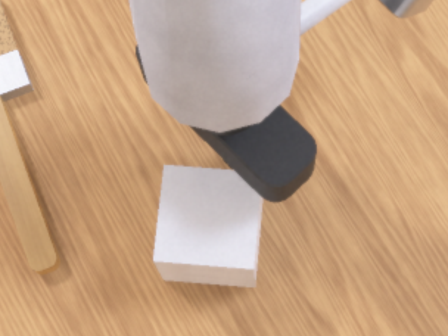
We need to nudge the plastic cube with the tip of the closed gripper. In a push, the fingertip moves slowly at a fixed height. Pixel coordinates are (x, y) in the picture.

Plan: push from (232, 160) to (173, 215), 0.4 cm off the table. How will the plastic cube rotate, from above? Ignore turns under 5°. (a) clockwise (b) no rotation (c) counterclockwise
c
